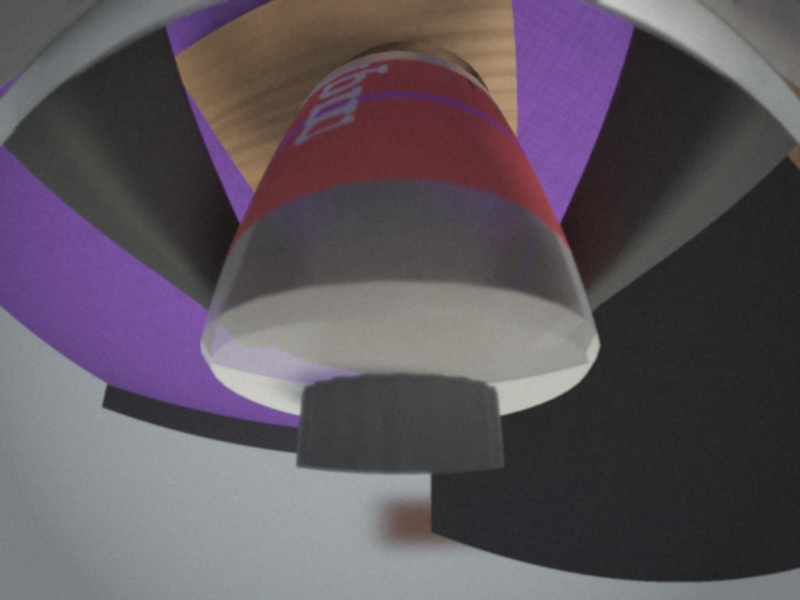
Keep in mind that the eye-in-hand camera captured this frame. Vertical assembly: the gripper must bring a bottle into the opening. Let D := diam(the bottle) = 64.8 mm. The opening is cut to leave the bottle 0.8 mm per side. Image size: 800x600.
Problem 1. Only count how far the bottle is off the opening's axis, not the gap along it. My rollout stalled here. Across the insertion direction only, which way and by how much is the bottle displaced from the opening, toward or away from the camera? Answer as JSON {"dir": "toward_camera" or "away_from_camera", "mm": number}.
{"dir": "toward_camera", "mm": 3}
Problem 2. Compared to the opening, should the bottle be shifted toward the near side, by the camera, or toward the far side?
Toward the far side, 3 mm.
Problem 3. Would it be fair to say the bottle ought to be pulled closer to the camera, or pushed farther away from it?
pushed
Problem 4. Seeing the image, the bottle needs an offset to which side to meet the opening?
The right
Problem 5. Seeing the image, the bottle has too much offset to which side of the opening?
The left
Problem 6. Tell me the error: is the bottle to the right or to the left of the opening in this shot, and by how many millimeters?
To the left, 2 millimeters
